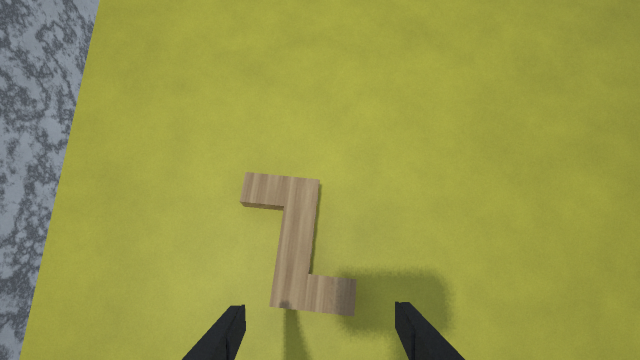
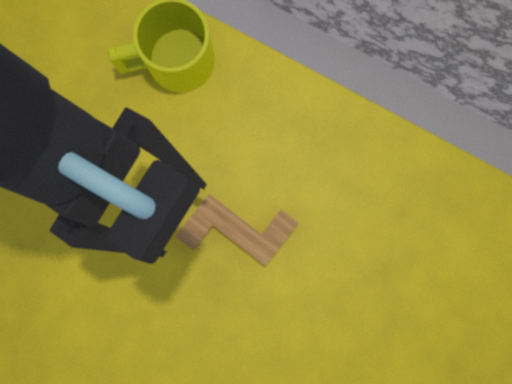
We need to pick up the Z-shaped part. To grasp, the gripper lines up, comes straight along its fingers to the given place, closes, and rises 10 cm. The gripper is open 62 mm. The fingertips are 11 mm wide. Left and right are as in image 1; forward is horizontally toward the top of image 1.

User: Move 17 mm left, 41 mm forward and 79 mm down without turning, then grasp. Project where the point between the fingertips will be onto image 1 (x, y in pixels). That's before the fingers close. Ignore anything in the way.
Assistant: [294, 243]

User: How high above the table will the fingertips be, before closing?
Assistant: 11 mm

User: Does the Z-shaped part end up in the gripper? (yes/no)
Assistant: yes
